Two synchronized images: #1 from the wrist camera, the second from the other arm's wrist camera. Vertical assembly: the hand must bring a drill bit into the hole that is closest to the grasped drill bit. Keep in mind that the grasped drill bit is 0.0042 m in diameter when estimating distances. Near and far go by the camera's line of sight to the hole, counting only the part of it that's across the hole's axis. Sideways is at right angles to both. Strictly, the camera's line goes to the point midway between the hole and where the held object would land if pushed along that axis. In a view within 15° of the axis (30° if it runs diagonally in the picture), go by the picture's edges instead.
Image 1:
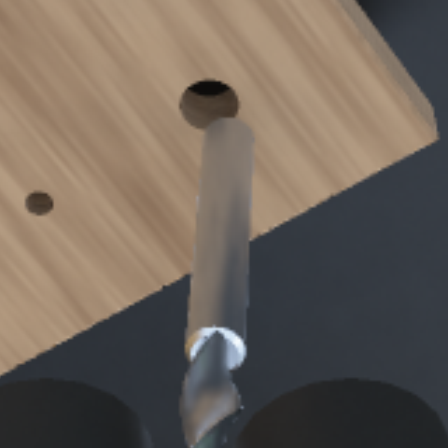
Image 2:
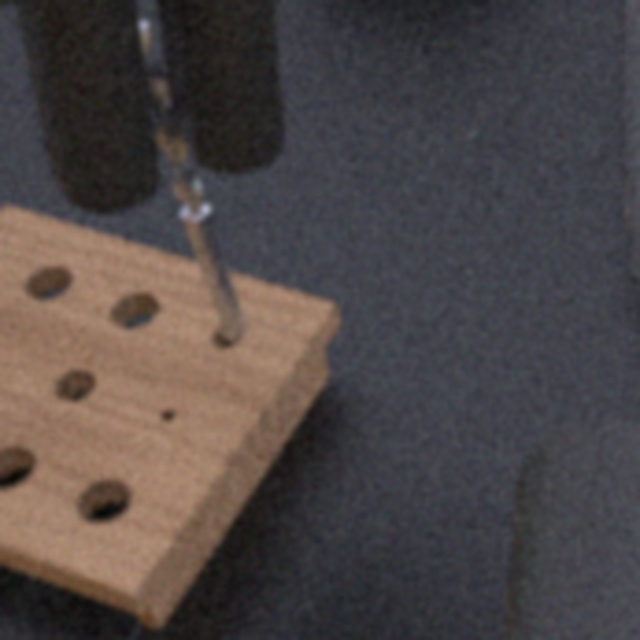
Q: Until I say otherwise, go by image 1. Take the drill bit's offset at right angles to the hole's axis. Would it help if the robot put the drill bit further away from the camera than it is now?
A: No
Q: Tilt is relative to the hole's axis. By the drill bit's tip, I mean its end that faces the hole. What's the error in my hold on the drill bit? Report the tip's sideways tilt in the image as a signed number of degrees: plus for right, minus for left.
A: 3°
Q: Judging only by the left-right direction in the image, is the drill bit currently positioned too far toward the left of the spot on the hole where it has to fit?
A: No
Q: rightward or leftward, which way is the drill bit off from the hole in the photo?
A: rightward
